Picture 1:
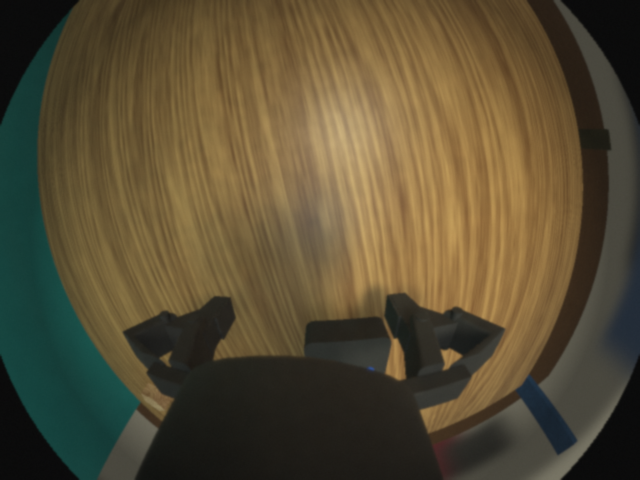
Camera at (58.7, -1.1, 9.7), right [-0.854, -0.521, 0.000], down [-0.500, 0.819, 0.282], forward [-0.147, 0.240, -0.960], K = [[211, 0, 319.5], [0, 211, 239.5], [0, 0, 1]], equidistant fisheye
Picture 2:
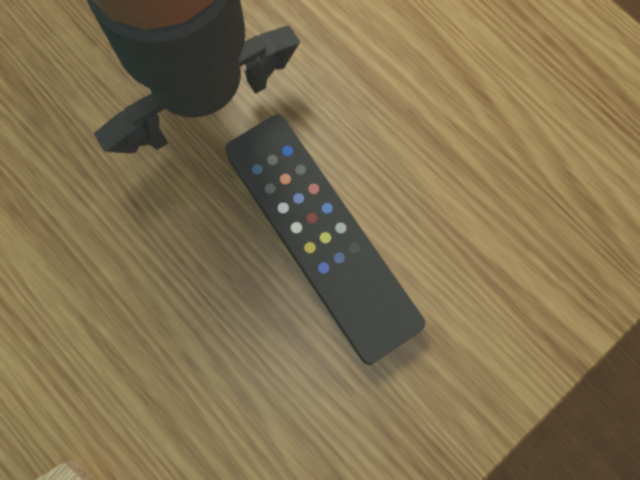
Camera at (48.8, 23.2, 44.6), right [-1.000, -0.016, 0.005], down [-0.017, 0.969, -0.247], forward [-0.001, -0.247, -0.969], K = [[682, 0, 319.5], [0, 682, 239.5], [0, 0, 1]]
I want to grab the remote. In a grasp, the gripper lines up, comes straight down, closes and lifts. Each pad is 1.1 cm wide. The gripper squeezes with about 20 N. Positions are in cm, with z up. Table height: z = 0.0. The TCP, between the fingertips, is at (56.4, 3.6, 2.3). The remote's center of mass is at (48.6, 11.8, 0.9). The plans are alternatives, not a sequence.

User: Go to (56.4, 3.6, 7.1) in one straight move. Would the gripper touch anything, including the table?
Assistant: No

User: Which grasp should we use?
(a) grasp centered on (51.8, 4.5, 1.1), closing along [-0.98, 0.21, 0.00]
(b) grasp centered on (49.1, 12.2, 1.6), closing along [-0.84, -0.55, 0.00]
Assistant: (b)

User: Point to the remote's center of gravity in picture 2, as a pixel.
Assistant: (321, 236)
